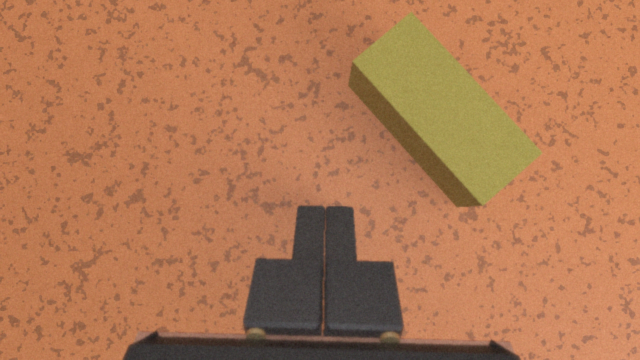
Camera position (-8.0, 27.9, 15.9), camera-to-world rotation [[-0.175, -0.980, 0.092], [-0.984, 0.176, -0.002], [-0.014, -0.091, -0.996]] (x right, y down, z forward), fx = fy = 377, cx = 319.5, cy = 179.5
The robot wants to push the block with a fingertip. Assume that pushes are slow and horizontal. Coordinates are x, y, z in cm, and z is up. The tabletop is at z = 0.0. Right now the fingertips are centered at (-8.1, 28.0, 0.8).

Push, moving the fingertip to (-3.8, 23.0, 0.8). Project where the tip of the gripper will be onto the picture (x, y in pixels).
(424, 92)

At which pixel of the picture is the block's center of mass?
(435, 115)

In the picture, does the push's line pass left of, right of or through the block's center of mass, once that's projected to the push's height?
Left of it

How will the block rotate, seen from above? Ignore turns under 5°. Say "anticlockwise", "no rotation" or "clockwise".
clockwise

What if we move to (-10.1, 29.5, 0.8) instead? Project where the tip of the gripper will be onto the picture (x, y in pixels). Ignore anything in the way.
(296, 273)

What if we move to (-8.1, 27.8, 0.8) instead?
(328, 217)
